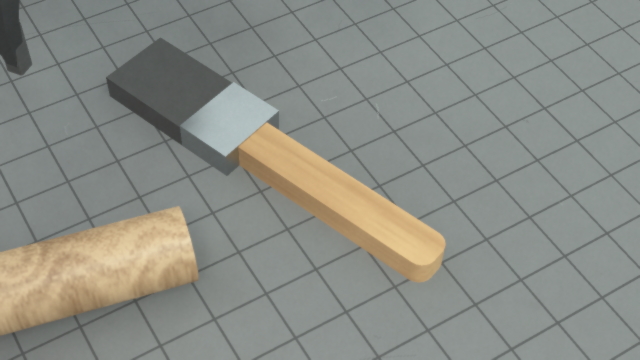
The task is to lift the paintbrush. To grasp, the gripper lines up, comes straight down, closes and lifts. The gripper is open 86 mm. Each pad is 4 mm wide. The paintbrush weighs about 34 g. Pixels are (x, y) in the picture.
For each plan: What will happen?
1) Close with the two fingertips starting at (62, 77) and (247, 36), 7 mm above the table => A finger catches its edge, and pushes it aside.
